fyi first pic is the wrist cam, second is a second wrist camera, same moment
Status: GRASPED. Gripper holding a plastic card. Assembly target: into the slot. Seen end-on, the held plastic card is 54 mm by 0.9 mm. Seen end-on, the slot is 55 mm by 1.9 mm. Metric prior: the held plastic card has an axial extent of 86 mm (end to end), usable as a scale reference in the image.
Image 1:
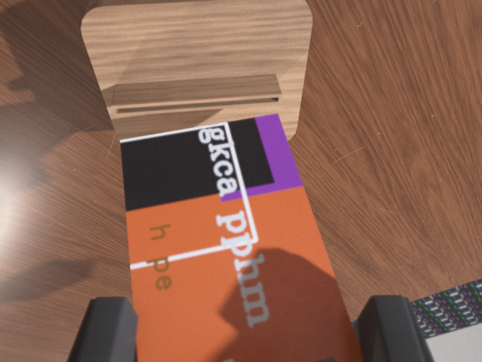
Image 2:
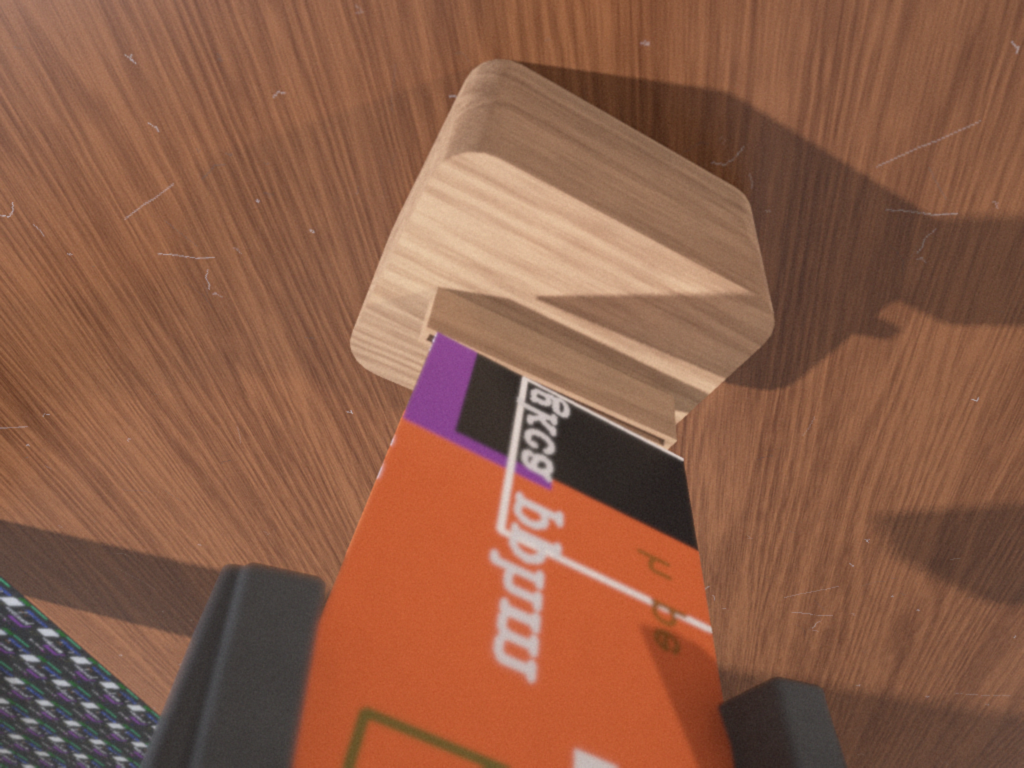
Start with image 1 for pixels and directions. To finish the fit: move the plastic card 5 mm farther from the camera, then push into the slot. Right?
No. That move goes the wrong way. Swing the plastic card's tail end 7 deg left and 13 deg closer to the camera, pivoting on its leading end. Shift the plastic card 5 mm closer to the camera. Then guide it straight in.
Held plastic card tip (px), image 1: (201, 126)
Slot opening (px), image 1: (198, 105)
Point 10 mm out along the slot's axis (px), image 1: (199, 124)
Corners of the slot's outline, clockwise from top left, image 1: (116, 108), (277, 97), (277, 101), (118, 113)
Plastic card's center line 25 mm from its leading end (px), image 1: (215, 191)
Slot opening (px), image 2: (552, 393)
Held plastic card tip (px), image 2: (563, 398)
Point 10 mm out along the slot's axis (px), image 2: (549, 430)
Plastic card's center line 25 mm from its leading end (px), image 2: (557, 478)
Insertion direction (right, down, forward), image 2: [0.10, -0.71, 0.70]
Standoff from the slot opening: 5 mm
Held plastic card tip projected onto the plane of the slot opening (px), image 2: (564, 378)
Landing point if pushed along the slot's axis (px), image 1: (200, 116)
